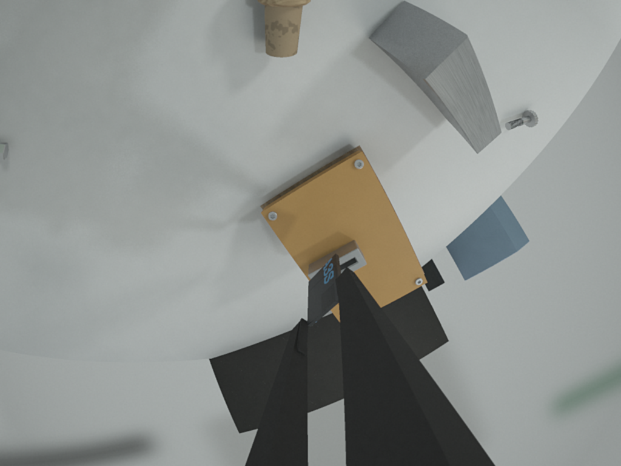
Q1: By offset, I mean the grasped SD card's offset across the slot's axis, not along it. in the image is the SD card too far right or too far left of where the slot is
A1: too far left
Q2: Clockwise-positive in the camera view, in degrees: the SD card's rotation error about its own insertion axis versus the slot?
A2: -22°
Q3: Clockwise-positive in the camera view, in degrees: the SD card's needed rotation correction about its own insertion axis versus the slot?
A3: 22°
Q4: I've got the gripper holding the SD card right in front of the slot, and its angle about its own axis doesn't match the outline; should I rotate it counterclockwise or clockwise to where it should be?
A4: Rotate it 22° clockwise.
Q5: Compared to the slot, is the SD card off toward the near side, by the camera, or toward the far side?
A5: Toward the near side, 9 mm.
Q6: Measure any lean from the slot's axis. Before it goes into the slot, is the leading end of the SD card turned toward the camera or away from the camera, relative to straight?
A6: toward
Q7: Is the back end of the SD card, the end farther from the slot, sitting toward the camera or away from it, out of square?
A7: Away from it
